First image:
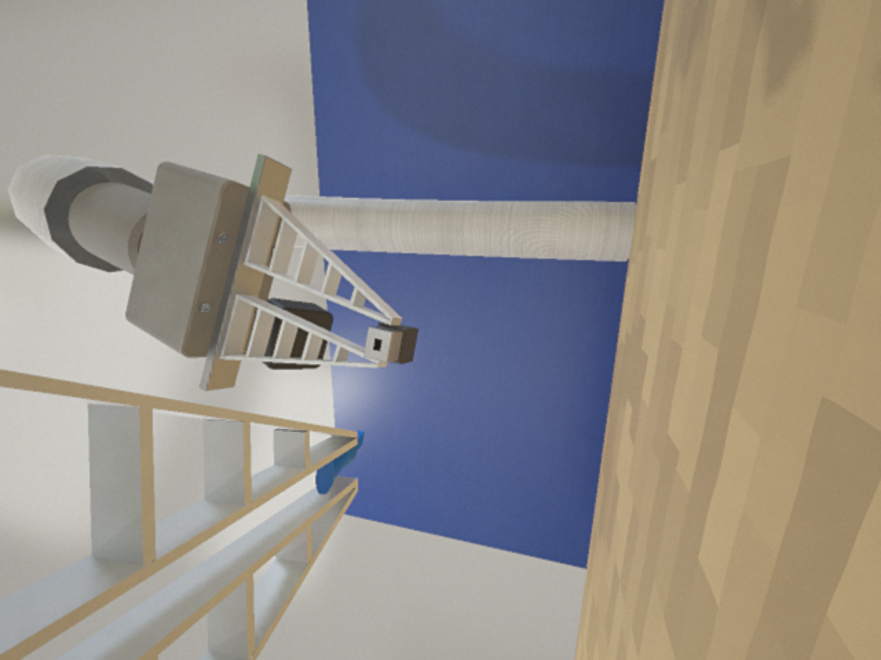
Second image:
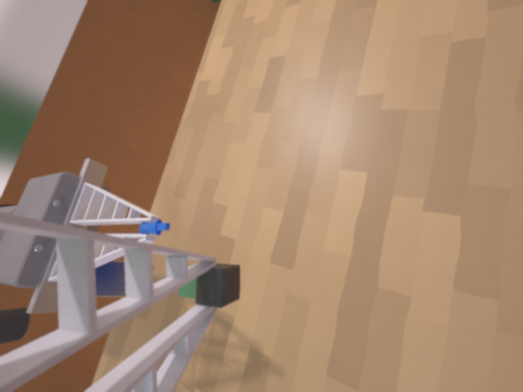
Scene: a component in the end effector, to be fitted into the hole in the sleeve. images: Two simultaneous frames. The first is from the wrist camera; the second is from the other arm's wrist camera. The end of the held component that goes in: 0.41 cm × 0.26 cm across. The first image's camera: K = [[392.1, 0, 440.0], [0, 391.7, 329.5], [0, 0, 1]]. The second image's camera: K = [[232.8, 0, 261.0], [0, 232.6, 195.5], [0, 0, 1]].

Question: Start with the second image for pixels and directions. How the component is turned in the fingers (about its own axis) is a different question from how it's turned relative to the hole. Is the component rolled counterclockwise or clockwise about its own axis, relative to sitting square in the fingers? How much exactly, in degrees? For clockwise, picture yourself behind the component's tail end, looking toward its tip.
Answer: Can't tell exactly from this view: somewhere between 26.0° clockwise and 7.0° counterclockwise. I'd look again from closer, or from another side.

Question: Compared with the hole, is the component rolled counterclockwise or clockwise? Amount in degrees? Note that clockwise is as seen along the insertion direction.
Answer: Hard to tell from this view: somewhere between 24.0° clockwise and 9.0° counterclockwise. A closer look or another angle would help.

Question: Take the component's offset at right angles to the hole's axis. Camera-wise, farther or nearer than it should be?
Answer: Farther

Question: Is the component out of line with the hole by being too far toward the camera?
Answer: No

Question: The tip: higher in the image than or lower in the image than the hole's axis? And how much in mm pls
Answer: Higher, 26 mm

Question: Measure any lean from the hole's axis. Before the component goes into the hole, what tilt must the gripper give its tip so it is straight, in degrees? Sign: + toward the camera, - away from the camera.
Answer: -12.5°
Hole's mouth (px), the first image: x=377, y=344
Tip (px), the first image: x=359, y=437
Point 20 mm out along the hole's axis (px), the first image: x=351, y=348
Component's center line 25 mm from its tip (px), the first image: x=331, y=467
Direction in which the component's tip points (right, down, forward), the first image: [0.07, -0.02, 1.00]
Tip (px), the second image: x=167, y=226
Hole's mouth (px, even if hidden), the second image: x=186, y=279
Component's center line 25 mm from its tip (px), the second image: x=146, y=228
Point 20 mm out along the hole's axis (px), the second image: x=155, y=276
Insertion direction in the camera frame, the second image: [0.90, -0.07, -0.43]
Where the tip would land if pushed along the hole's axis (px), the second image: x=204, y=225
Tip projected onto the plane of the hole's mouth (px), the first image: x=393, y=417
